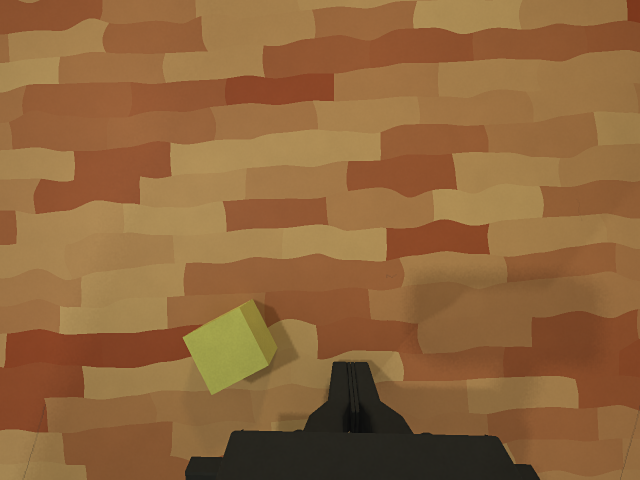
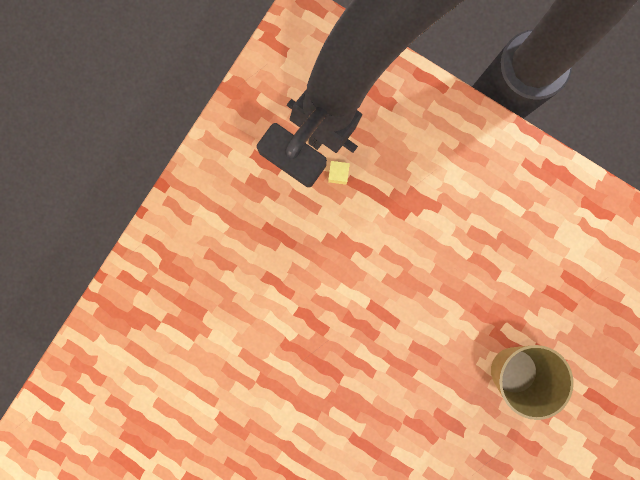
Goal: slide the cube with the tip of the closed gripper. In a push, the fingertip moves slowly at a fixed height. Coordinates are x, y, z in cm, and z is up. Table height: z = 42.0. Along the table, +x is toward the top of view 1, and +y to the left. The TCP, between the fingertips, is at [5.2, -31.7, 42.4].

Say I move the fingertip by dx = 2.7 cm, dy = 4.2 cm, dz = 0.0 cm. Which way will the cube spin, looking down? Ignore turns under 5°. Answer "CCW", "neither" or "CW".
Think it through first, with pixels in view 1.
The push goes from [350, 377] to [249, 311].
In view 1, it goes mostly left.
The center of mass is at [233, 343]. Projected to the push's height, it's at [238, 338].
The push's line passes above the center of mass.
Pushing left, above the center of mass, turns it counterclockwise.
Answer: CCW
